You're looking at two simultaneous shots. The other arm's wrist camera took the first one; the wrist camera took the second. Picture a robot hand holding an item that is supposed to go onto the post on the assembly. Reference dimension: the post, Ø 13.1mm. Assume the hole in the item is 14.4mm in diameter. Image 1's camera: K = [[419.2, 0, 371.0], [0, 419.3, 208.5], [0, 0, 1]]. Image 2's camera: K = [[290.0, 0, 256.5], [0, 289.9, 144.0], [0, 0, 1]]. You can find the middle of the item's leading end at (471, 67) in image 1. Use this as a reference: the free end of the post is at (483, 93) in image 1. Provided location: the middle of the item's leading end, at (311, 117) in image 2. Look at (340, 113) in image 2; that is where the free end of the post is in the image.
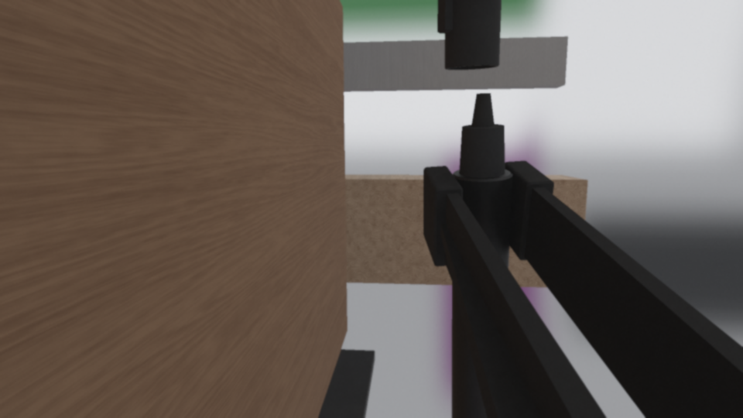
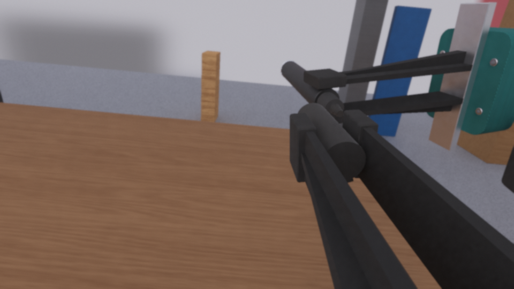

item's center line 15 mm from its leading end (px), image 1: (472, 16)
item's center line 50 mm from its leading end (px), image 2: (342, 160)
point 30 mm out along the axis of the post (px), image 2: (364, 134)
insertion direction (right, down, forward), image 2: [-0.12, -0.42, 0.90]
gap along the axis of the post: 7.1 mm
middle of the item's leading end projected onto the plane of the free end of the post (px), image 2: (307, 113)
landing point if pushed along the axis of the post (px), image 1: (471, 91)
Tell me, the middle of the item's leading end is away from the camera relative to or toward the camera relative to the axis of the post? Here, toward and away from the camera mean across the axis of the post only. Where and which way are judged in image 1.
away
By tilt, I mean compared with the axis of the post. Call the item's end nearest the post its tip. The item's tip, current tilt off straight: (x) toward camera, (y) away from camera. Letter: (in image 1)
x
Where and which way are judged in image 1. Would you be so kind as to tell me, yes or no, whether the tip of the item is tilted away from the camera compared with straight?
No
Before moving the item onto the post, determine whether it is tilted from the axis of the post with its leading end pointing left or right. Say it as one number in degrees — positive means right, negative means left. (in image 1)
0
